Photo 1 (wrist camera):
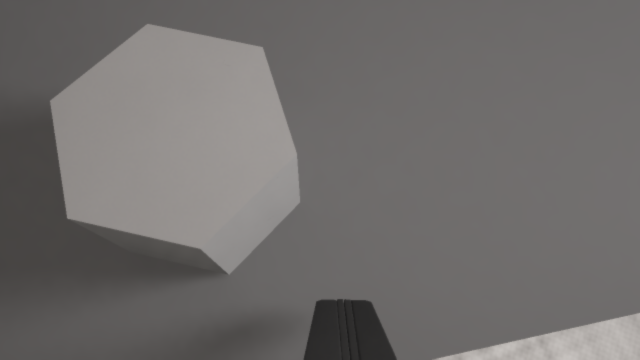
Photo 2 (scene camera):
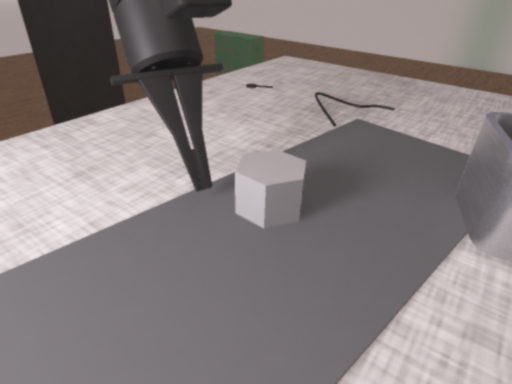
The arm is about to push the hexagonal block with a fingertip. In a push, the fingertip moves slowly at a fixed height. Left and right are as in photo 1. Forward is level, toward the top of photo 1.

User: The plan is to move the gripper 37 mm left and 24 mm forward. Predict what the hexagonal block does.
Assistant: It slides, and turns clockwise by about 15° (seen from above).

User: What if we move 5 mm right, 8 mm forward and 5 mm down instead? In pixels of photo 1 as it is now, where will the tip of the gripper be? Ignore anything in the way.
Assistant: (358, 282)

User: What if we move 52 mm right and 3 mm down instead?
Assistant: (506, 306)
